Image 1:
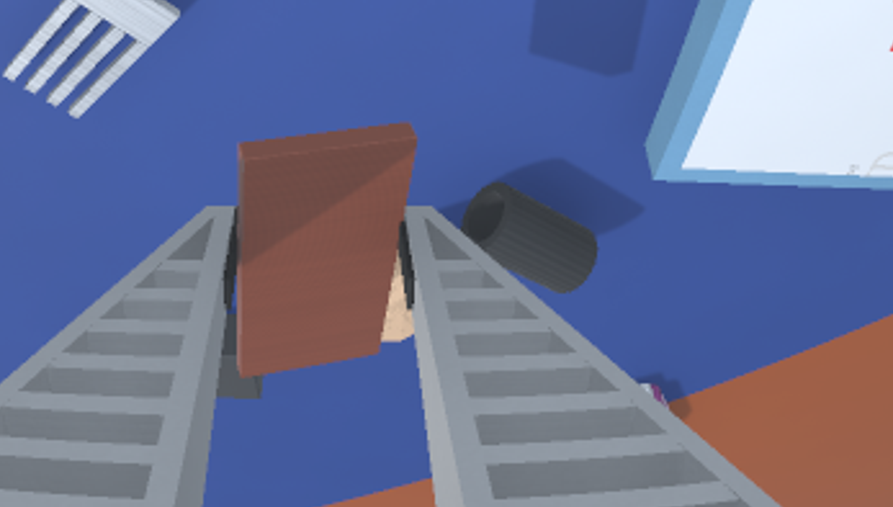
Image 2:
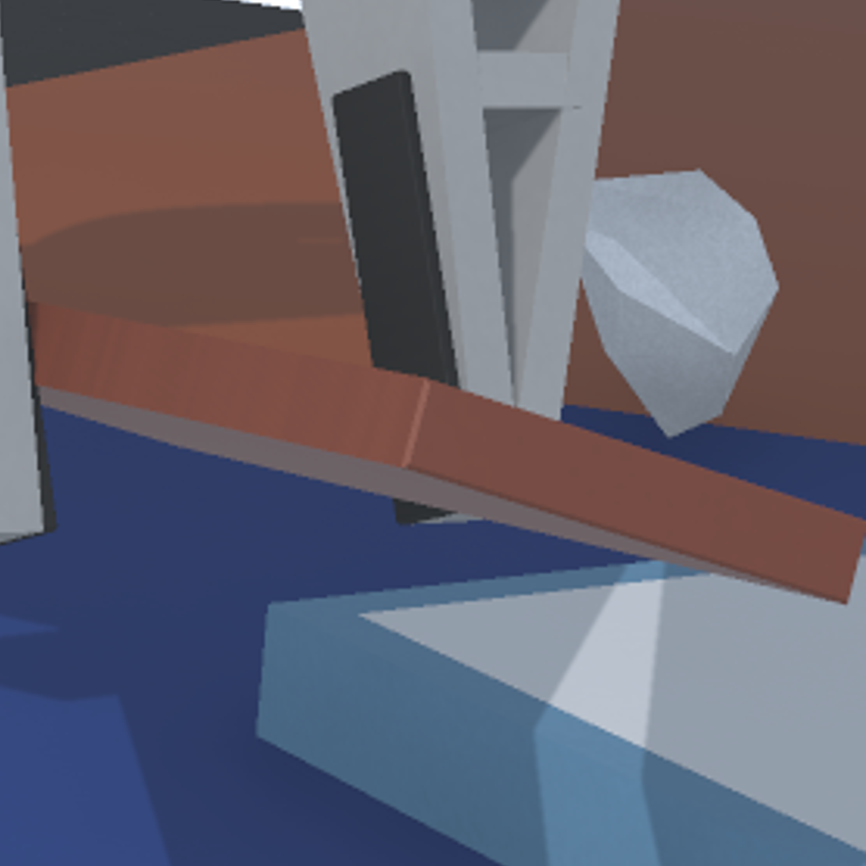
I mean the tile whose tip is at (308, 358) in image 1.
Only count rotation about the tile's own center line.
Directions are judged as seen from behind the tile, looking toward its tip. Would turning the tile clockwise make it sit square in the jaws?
yes
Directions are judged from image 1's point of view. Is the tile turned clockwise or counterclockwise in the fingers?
counterclockwise
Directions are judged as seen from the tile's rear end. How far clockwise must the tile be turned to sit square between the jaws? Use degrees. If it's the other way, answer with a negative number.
15
